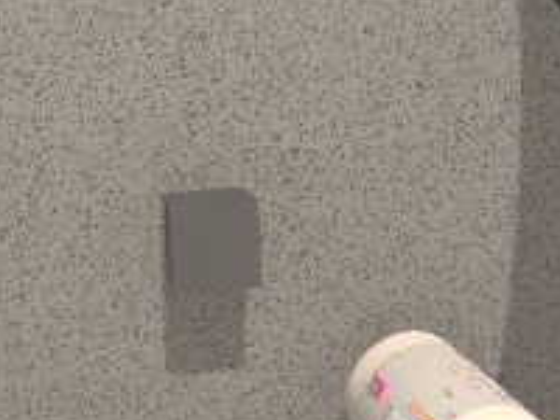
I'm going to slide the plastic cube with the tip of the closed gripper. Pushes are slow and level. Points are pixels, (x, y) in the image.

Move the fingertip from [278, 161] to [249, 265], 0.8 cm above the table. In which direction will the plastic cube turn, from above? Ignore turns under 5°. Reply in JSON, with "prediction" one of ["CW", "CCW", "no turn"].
{"prediction": "CW"}

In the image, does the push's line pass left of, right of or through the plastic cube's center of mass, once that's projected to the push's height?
Right of it

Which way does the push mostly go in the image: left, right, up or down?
down
